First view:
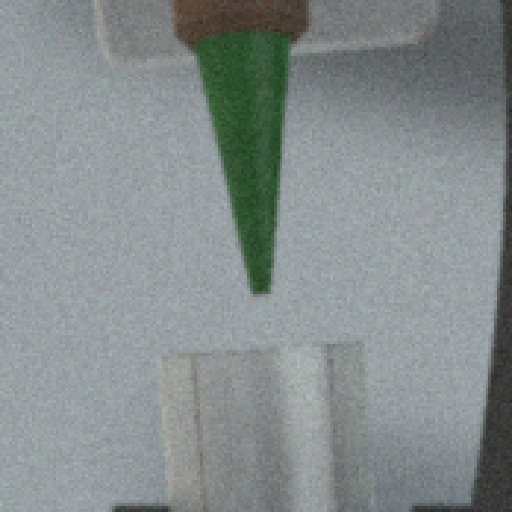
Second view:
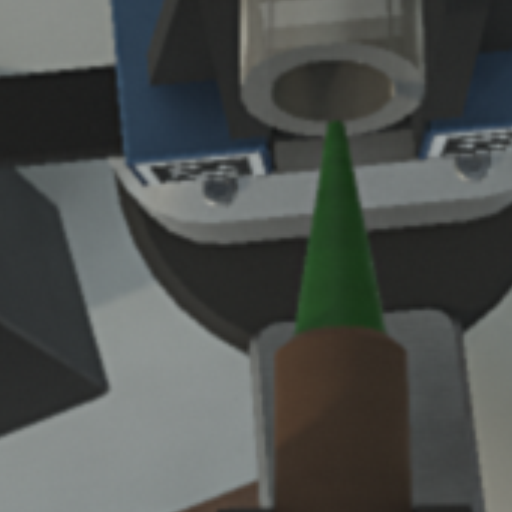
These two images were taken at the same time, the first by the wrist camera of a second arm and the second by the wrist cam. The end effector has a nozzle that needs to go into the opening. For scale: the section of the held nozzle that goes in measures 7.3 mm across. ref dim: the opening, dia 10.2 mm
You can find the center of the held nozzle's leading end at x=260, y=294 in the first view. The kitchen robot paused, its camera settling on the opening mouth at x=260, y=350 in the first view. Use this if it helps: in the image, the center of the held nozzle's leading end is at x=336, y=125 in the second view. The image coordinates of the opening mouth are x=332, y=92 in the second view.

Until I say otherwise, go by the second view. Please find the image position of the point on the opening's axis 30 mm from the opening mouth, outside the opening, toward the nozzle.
x=339, y=444

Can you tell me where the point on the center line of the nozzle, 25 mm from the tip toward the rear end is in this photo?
x=342, y=426

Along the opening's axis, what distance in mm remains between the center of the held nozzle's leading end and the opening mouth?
4.2 mm

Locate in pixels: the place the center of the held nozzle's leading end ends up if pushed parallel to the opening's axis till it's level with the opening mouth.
x=335, y=78

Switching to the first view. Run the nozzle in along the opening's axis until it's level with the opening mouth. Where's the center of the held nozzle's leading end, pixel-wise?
x=265, y=350

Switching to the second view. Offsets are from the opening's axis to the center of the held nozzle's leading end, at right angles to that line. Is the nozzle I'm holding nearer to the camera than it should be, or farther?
It's nearer than it should be.

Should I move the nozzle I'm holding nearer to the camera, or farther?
I should move it farther.
